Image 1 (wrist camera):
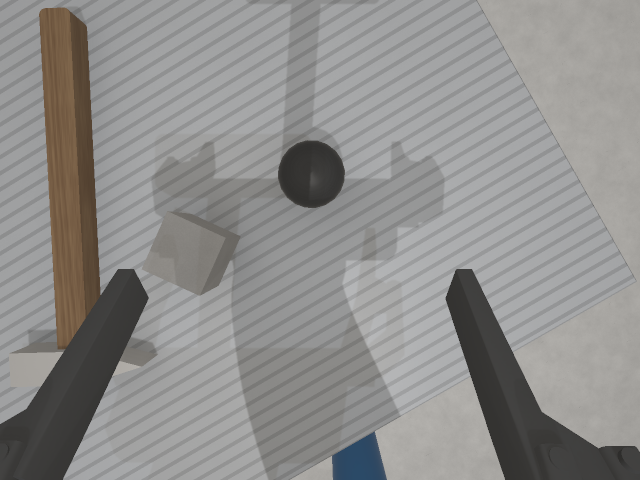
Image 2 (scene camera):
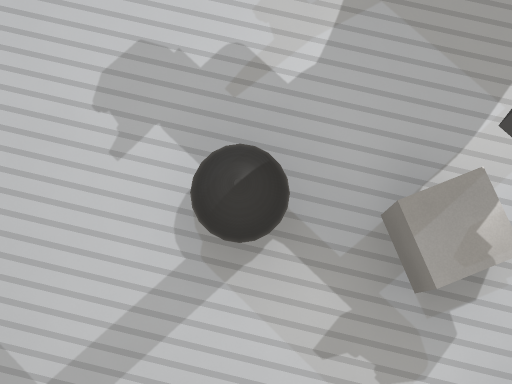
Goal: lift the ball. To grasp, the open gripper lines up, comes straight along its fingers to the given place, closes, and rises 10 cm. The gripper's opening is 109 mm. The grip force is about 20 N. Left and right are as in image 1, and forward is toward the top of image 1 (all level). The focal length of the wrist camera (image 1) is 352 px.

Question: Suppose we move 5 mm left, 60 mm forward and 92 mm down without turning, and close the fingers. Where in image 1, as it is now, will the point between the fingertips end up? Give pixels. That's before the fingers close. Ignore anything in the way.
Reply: [298, 162]

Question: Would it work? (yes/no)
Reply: no

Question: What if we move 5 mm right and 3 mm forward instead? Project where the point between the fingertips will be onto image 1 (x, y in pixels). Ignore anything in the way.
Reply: [309, 275]

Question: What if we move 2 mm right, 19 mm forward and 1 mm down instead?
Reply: [300, 230]
